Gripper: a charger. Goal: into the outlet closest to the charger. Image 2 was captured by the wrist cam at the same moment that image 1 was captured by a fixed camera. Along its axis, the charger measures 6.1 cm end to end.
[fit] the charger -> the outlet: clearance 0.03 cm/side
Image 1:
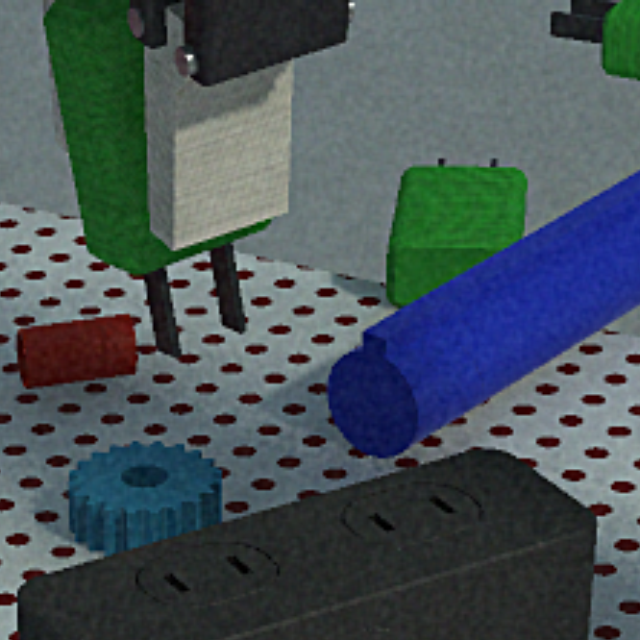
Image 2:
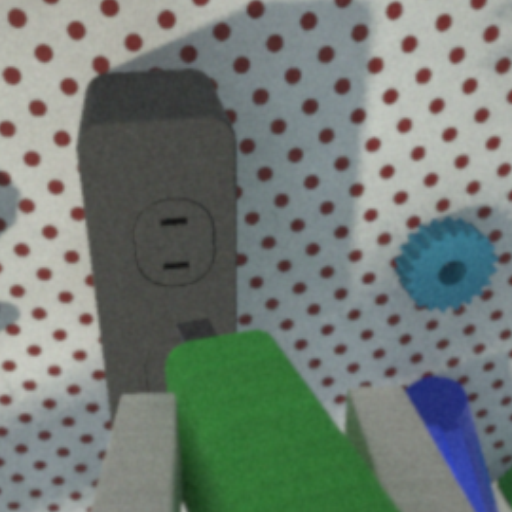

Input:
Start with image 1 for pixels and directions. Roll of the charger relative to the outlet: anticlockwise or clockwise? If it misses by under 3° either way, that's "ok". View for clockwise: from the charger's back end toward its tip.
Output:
ok

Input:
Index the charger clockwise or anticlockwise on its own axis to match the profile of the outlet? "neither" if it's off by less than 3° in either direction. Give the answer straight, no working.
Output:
neither

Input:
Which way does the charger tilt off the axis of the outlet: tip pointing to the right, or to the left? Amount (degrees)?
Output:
9° right

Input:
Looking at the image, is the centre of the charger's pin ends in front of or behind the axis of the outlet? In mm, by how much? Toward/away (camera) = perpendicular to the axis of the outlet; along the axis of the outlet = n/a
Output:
0 mm

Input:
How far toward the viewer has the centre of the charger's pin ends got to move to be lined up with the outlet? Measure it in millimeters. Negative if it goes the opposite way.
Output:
0

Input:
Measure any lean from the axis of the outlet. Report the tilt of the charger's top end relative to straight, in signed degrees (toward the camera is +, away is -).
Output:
-6°

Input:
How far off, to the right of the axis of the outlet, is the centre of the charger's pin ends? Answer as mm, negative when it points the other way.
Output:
-1

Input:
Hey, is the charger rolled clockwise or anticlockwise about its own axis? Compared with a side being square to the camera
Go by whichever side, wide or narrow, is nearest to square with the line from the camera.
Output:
anticlockwise
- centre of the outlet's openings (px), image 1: [207, 574]
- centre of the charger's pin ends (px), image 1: [202, 342]
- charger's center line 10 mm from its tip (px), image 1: [192, 285]
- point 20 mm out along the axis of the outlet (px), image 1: [207, 473]
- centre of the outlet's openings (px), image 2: [175, 244]
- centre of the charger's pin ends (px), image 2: [193, 351]
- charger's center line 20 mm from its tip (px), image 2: [224, 414]
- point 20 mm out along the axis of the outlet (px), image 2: [181, 286]
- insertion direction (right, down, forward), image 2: [-0.12, -0.48, 0.87]
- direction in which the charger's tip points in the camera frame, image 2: [-0.28, -0.38, 0.88]
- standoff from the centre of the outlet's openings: 45 mm
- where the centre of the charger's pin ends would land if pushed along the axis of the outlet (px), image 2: [176, 241]
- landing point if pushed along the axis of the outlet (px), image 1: [203, 574]
